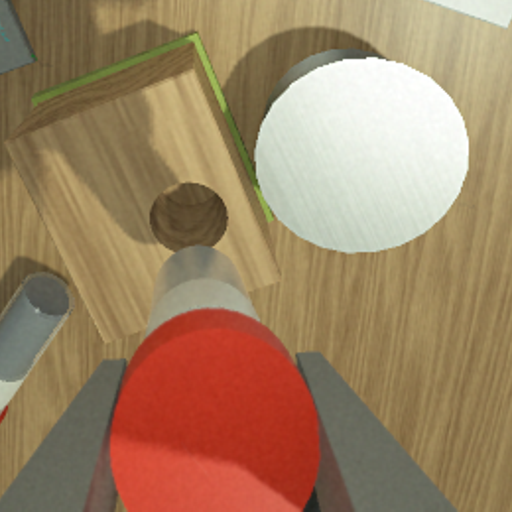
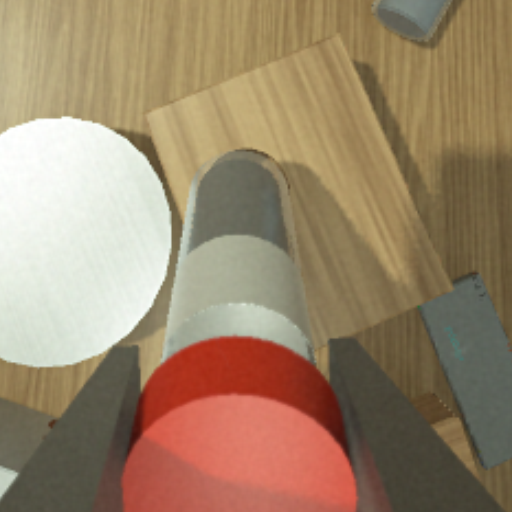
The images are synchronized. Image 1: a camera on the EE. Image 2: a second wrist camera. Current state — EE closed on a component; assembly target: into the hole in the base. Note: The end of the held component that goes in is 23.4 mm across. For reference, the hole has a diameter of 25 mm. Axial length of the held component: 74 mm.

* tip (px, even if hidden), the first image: (198, 291)
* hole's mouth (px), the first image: (188, 218)
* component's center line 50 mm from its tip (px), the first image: (207, 369)
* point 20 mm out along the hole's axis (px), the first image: (188, 255)
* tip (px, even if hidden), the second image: (239, 195)
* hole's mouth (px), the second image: (246, 193)
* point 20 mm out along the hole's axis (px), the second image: (249, 202)
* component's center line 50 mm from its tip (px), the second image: (238, 351)
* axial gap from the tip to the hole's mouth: 3.2 cm
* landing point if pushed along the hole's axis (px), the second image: (236, 182)
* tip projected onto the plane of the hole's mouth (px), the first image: (197, 227)
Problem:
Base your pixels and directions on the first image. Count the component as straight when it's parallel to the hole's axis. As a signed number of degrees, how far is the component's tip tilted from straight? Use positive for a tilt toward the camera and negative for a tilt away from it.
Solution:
-21.4°
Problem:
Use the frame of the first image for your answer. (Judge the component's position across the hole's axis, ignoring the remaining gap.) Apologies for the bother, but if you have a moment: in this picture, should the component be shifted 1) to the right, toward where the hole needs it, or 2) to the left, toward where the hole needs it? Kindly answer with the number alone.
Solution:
2
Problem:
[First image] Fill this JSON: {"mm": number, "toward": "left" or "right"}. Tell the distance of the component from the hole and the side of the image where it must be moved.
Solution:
{"mm": 3, "toward": "left"}
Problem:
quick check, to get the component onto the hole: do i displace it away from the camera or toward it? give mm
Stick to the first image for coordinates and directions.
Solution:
toward the camera, 3 mm
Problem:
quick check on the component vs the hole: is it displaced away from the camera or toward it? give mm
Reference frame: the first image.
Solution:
away from the camera, 3 mm
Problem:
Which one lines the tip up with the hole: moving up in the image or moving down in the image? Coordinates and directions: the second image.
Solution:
down
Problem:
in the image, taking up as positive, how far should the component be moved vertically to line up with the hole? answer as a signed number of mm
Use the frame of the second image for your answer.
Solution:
-3 mm
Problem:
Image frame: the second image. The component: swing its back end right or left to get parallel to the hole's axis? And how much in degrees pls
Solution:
right, 1.5°
